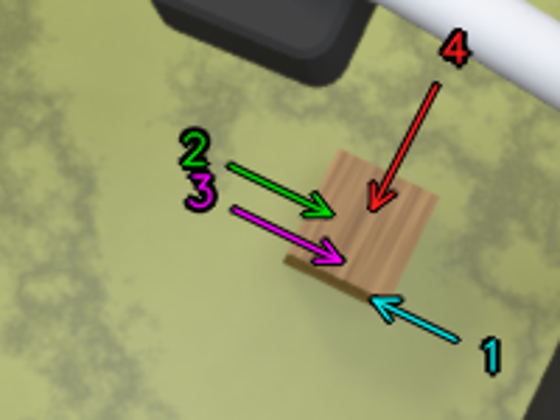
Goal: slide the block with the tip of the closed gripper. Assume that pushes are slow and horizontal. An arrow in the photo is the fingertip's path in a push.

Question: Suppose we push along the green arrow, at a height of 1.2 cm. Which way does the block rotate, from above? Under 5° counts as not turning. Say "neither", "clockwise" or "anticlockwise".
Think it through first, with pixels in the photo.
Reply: The push goes from (230, 165) to (329, 214).
In the photo, it goes mostly right.
The center of mass is at (359, 230).
The push's line passes through the center of mass.
Pushing right, through the center of mass, slides it with almost no turn.
Answer: neither
